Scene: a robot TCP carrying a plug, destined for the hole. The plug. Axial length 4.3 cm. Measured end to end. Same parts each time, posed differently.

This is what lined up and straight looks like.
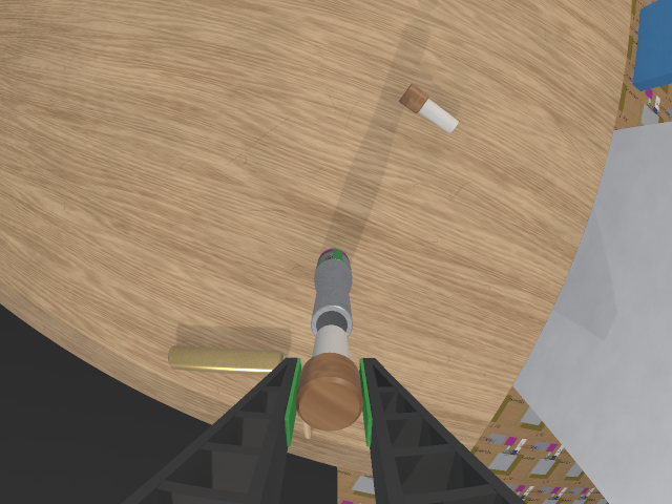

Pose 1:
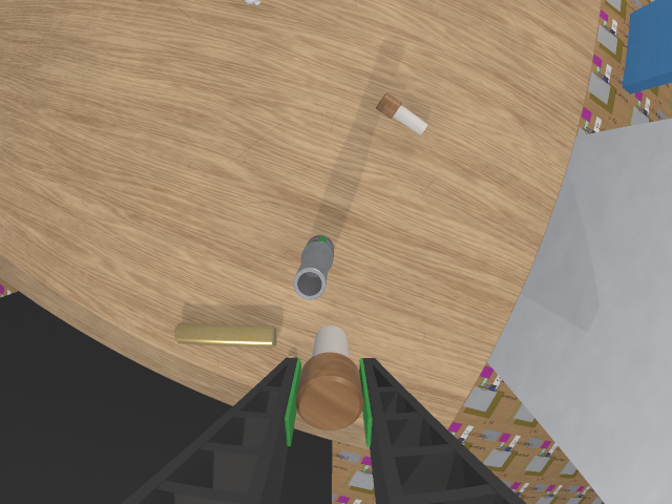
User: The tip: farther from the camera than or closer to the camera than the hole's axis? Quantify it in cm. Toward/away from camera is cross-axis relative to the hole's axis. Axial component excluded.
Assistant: farther, 0.53 cm
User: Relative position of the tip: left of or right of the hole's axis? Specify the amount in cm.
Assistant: right, 1.26 cm
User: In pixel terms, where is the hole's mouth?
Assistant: (309, 284)

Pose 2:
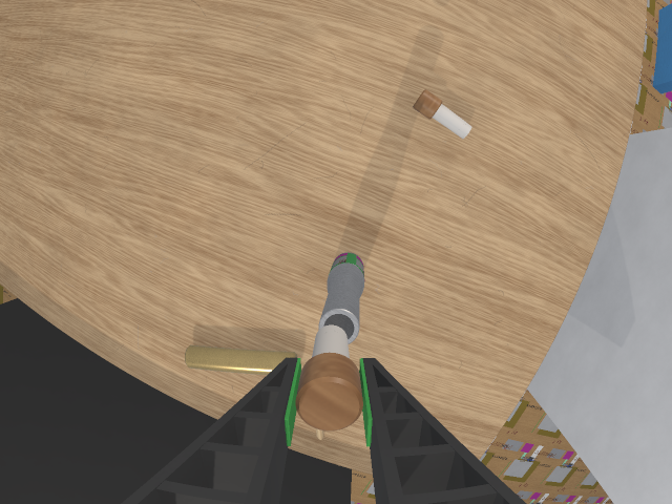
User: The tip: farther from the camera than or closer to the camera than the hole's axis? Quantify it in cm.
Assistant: closer, 0.21 cm
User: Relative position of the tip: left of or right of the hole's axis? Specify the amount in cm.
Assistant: left, 0.21 cm
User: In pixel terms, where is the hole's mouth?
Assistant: (338, 328)

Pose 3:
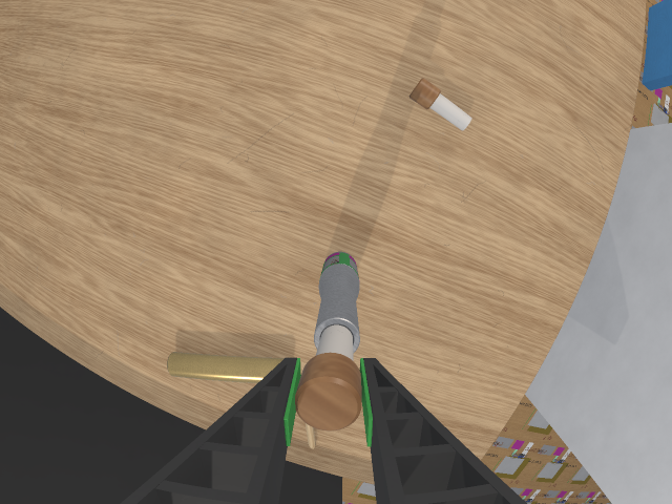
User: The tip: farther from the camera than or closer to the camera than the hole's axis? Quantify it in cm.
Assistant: closer, 0.01 cm
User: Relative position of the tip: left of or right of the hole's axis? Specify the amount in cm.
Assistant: 0.00 cm
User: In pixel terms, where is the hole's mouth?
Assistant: (336, 339)

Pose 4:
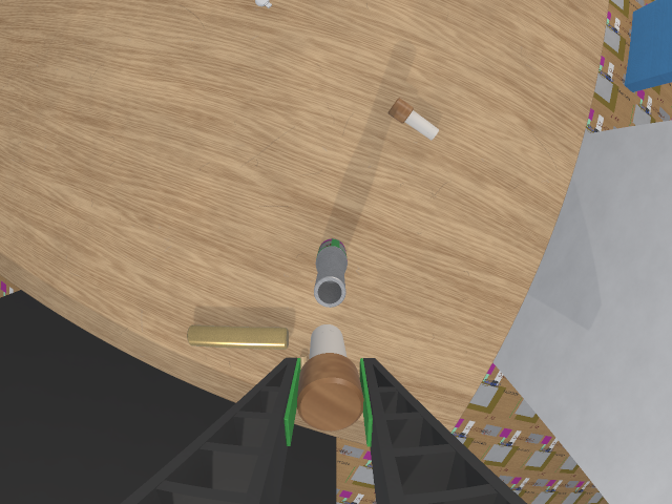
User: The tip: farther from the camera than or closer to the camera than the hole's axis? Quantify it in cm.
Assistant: farther, 0.01 cm
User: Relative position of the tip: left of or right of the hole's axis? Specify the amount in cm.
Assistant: 0.00 cm
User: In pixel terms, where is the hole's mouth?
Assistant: (329, 292)

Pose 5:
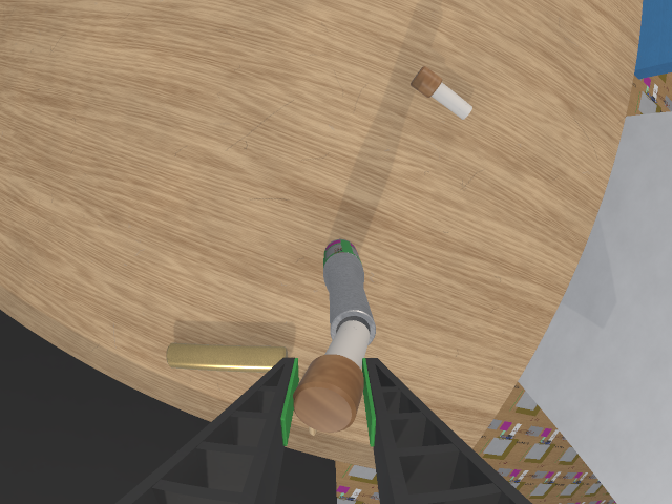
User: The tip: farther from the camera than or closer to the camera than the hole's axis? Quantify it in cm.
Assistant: farther, 0.01 cm
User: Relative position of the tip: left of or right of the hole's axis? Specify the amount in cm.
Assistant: 0.00 cm
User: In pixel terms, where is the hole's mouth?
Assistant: (353, 331)

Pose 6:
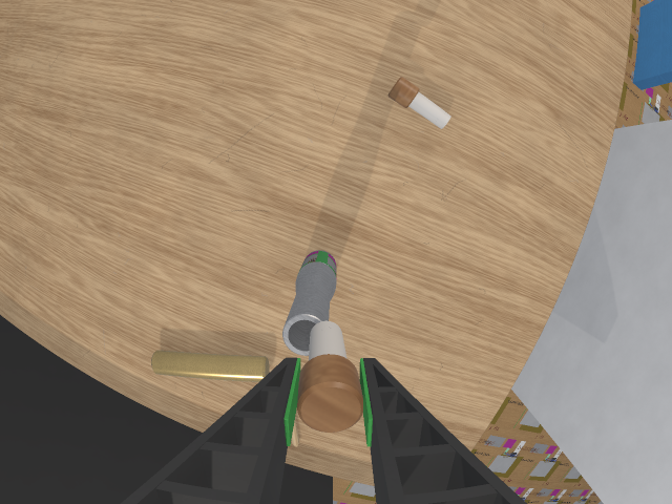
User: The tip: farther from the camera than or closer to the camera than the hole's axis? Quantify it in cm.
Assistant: closer, 0.22 cm
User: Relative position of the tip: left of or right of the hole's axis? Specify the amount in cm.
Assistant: right, 0.76 cm
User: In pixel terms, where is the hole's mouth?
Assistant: (305, 335)

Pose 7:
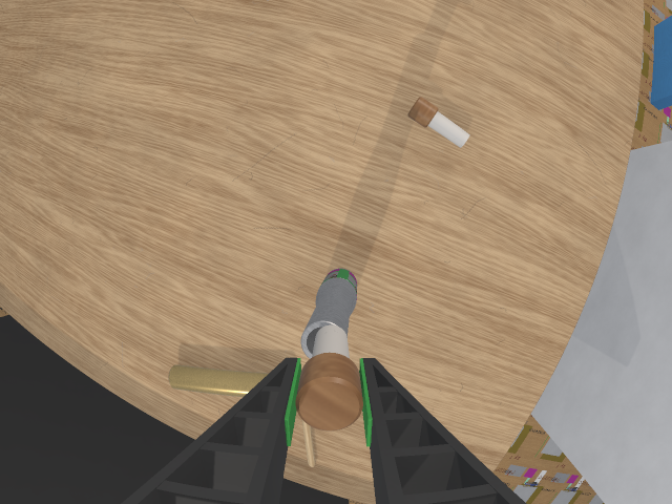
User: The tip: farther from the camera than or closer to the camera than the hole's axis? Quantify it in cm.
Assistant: closer, 0.23 cm
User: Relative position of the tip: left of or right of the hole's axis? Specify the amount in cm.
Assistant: right, 0.24 cm
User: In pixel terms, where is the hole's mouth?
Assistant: (323, 343)
